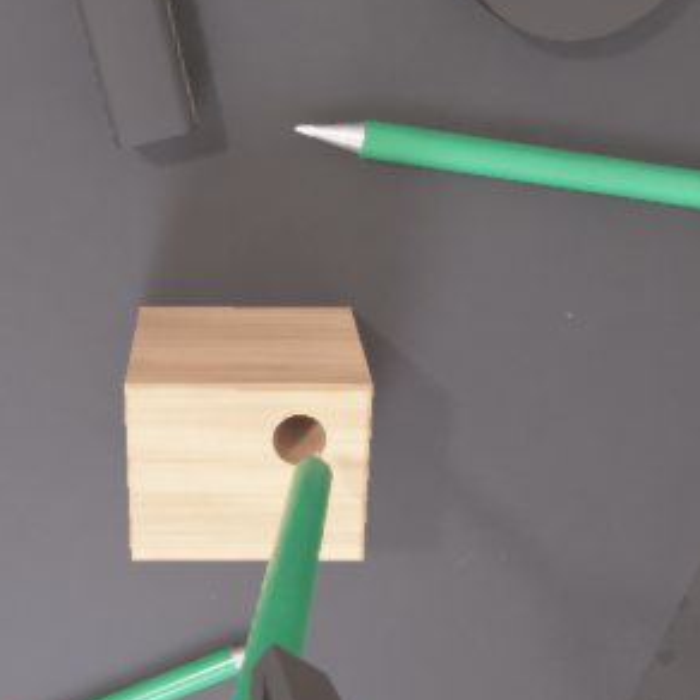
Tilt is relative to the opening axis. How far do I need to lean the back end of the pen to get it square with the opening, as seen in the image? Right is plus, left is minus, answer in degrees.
6°
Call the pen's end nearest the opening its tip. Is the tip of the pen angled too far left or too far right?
Too far right
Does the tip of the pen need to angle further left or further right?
Further left
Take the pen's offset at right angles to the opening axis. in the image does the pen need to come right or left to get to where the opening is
left
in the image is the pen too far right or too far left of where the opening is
too far right
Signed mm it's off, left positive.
-3.2 mm
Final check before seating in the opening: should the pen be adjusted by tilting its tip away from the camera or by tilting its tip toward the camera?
It should be adjusted by tilting its tip 6° toward the camera.
